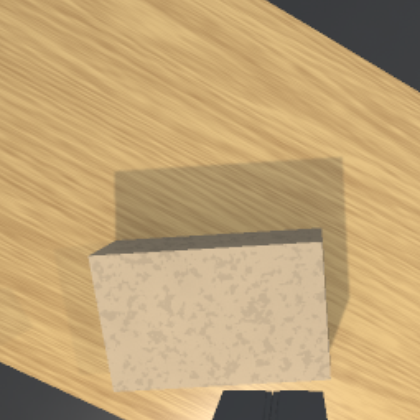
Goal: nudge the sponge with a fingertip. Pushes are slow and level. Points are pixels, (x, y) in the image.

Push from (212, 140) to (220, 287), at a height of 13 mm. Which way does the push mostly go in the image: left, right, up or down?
down

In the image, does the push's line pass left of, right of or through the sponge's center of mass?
Through it

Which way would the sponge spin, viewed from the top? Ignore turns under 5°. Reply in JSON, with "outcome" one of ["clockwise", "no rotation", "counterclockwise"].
{"outcome": "no rotation"}
